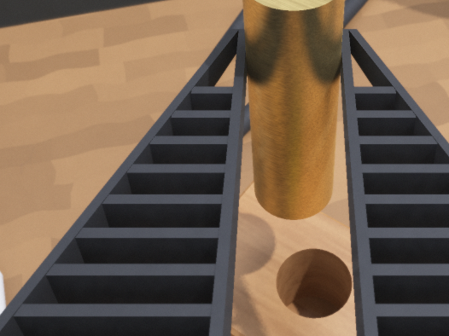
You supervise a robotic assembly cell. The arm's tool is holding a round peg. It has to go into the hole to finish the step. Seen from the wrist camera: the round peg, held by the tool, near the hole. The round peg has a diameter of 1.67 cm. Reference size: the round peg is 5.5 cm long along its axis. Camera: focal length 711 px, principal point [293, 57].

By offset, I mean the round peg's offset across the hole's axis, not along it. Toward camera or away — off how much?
8.4 mm away from the camera.

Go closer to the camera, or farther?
Closer.

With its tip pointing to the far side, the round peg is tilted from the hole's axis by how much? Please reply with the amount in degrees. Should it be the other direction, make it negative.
-0.5
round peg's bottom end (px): [293, 186]
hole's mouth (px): [314, 282]
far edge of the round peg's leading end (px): [294, 156]
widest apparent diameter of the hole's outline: 76 px
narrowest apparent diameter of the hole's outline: 69 px
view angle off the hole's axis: 29.0°
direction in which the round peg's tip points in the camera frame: [0.00, 0.73, 0.68]
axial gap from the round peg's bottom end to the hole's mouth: 24.4 mm
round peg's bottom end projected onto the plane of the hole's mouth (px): [293, 248]
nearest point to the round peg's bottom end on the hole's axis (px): [316, 221]
